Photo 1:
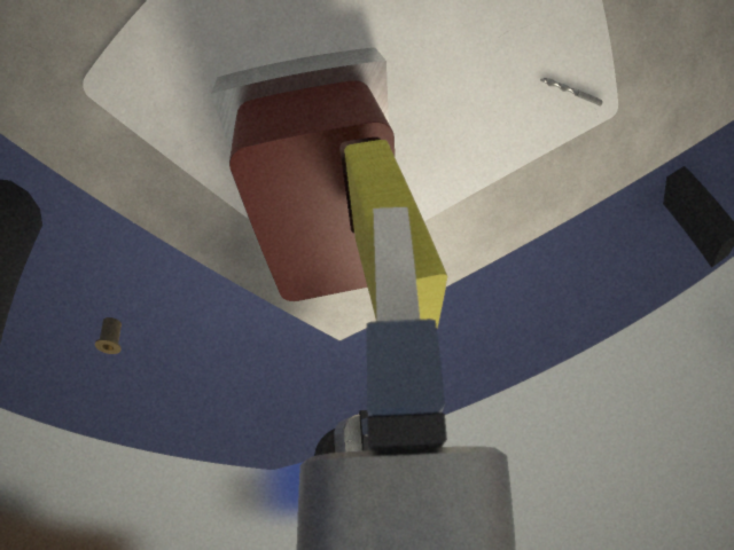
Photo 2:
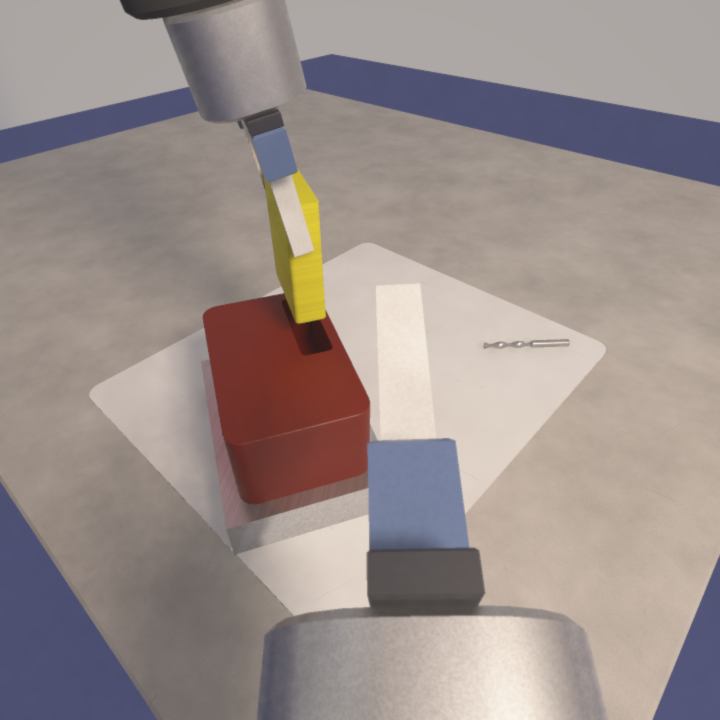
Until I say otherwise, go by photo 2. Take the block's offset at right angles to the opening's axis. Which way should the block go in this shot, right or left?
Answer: It should go right.

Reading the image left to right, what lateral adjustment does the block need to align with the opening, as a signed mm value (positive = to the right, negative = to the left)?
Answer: +1.9 mm

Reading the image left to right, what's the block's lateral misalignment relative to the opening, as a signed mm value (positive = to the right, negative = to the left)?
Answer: -1.9 mm

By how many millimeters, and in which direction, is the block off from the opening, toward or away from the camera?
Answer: 9.0 mm away from the camera
